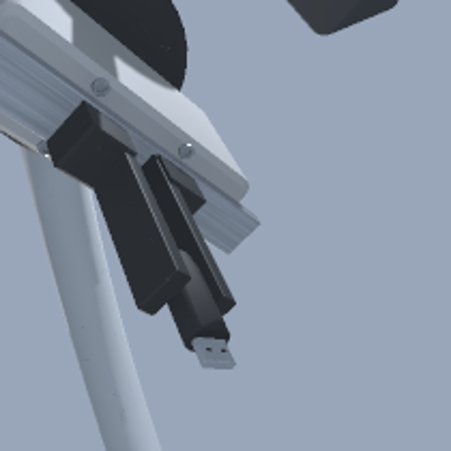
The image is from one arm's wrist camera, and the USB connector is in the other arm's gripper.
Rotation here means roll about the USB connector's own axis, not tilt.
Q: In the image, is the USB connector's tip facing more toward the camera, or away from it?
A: toward
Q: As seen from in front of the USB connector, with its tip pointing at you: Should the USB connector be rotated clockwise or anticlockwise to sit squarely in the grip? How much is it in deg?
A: 20 degrees clockwise
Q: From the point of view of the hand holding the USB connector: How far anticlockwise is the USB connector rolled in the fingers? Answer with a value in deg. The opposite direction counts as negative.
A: -20
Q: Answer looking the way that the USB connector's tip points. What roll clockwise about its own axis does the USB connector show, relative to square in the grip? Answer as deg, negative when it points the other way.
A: +20
